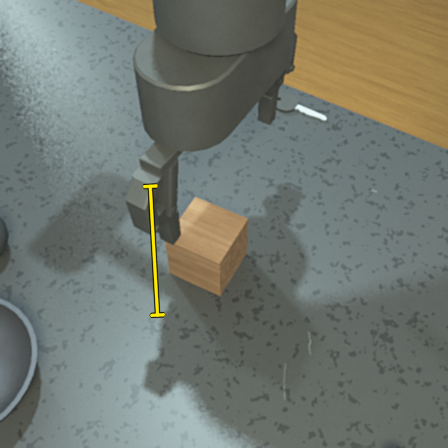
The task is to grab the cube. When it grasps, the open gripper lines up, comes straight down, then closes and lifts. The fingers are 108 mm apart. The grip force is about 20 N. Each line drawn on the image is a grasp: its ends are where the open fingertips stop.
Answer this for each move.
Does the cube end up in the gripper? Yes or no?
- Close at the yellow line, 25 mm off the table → No
